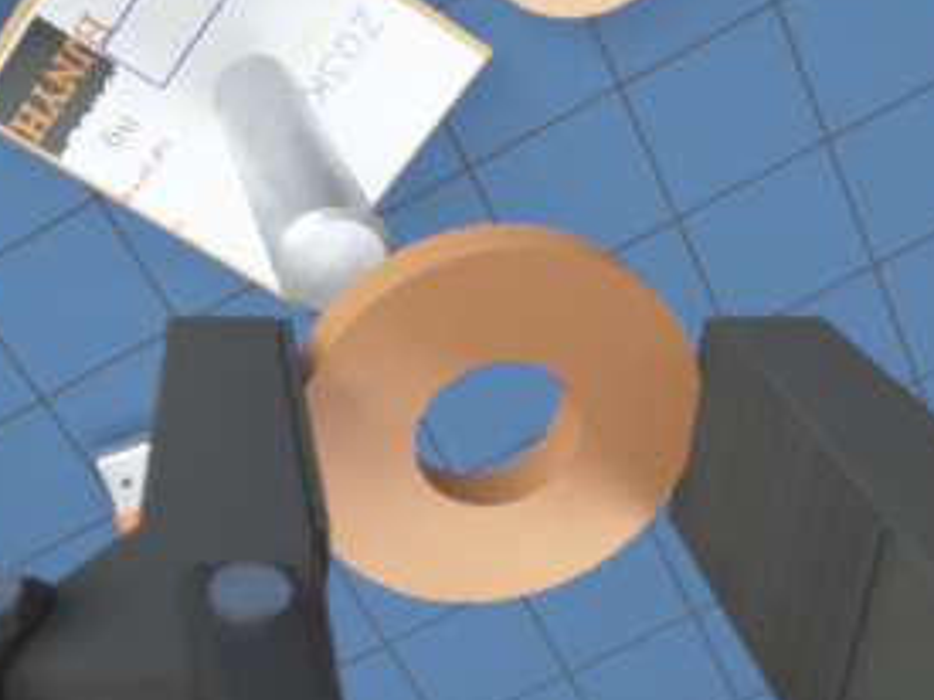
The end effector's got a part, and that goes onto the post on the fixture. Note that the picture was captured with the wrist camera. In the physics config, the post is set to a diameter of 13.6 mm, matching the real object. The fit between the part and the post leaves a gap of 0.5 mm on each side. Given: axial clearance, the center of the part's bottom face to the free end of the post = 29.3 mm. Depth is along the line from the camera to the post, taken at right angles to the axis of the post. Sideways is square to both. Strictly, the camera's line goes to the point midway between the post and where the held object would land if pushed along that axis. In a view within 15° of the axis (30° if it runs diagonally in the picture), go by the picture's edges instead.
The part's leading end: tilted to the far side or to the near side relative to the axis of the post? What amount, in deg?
0°

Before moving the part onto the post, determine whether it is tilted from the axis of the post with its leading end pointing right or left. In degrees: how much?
0°

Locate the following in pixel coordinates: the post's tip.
(337, 267)

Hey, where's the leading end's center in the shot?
(479, 404)

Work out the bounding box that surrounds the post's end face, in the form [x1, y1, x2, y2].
[287, 221, 387, 312]

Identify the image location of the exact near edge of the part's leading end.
(399, 248)

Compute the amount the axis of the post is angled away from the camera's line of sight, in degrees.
28°

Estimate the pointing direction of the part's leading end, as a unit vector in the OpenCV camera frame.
[-0.08, -0.38, 0.92]

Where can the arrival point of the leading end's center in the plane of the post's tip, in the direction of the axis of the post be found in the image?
(396, 262)
